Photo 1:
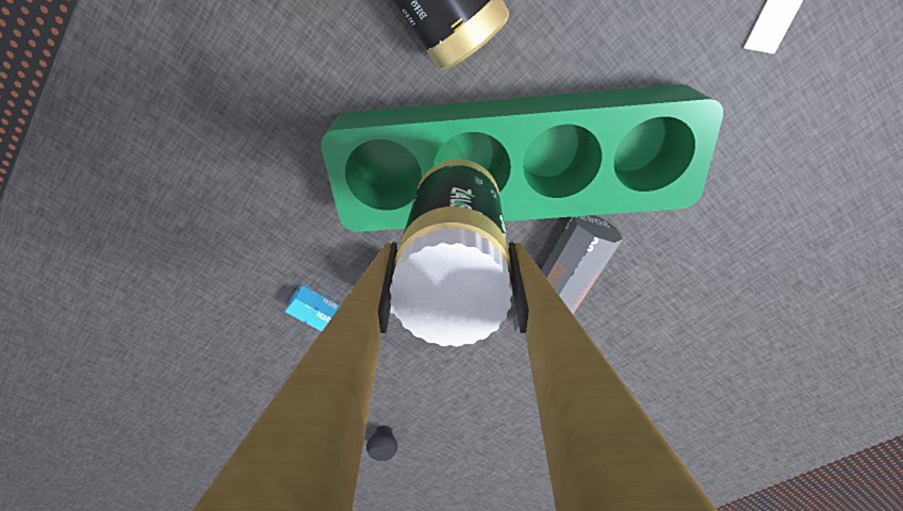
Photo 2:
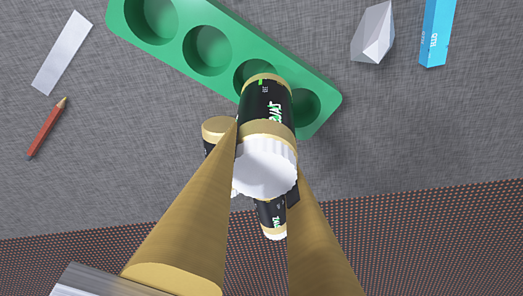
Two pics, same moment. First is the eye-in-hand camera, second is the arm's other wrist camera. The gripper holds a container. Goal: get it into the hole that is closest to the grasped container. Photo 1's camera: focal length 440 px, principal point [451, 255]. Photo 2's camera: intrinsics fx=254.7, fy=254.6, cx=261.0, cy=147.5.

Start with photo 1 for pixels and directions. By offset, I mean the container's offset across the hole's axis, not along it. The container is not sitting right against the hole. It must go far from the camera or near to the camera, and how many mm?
Near to the camera, by 4 mm.
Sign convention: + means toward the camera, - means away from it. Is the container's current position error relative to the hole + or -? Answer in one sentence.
The error is -.
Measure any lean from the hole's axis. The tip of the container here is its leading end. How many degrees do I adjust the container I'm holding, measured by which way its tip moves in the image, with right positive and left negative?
-2°
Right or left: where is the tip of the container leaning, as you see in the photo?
right
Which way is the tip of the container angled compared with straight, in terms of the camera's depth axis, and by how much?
Away from the camera, 7°
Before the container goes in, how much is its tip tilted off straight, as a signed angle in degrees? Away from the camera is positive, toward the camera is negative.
+7°
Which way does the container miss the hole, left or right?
left
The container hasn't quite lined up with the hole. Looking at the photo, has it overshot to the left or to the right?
It has overshot to the left.
